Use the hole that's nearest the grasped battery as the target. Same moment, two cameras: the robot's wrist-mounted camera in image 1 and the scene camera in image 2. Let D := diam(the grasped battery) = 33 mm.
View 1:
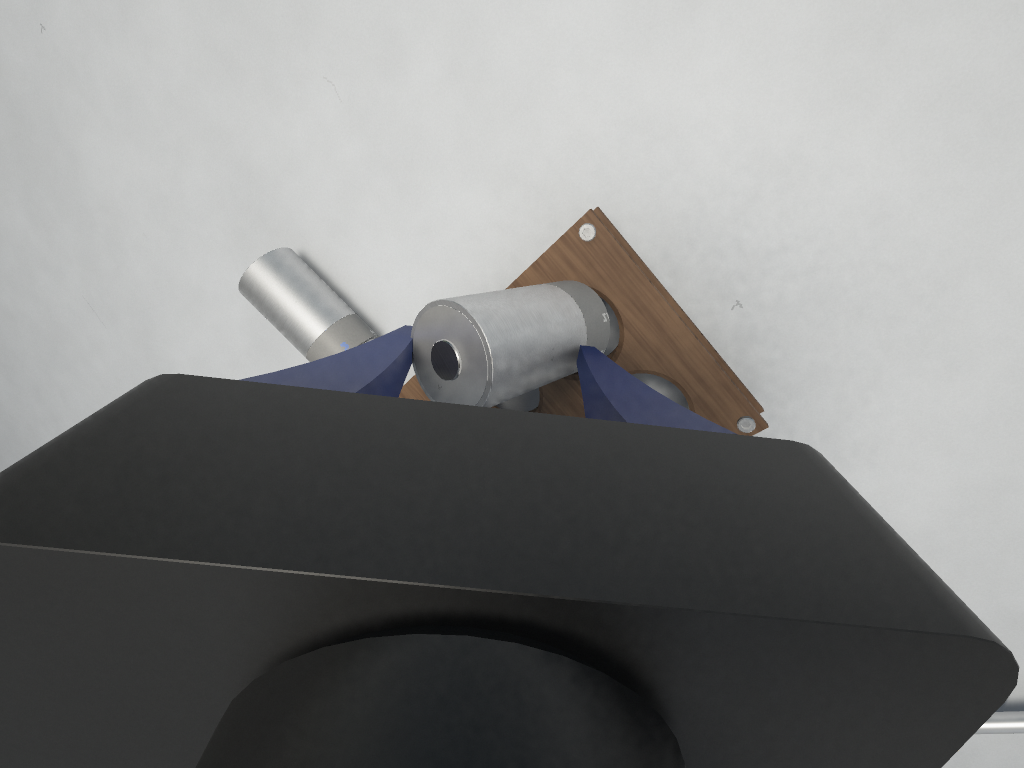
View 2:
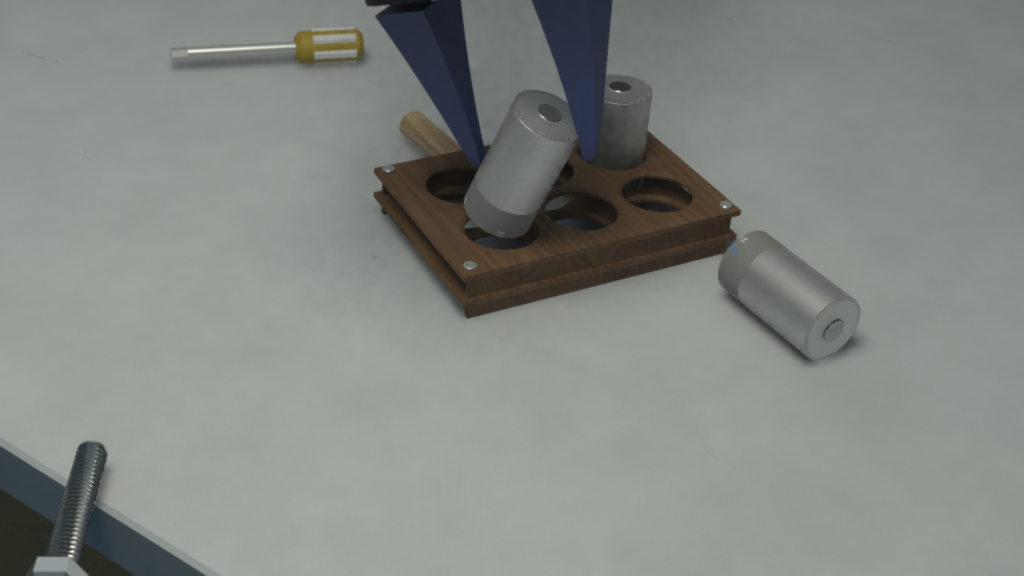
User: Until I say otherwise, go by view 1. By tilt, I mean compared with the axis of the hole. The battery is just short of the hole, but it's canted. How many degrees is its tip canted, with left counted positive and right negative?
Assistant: -20.6°
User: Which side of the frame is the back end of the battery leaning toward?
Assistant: Left
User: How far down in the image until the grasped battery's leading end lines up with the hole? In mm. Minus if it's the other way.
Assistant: +6
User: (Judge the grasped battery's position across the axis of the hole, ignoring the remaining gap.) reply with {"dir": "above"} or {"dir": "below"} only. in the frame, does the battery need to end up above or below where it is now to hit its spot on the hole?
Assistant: {"dir": "below"}
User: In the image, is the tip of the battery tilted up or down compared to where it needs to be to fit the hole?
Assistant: down
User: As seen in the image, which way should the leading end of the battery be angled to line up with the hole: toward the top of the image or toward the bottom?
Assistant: top
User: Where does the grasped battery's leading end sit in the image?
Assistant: (570, 326)
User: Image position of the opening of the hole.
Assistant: (573, 333)
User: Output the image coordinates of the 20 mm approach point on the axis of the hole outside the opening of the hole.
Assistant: (560, 349)
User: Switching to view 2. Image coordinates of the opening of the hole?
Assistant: (502, 226)
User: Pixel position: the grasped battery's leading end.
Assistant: (497, 212)
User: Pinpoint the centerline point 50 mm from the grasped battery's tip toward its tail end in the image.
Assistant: (539, 133)
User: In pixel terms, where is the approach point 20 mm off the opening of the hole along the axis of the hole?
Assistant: (504, 189)
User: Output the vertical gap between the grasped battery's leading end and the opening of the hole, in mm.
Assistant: 11 mm
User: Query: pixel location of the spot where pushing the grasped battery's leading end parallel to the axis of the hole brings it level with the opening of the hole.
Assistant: (495, 232)
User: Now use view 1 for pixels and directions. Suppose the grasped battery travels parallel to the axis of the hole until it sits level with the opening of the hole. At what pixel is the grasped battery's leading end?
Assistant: (577, 318)
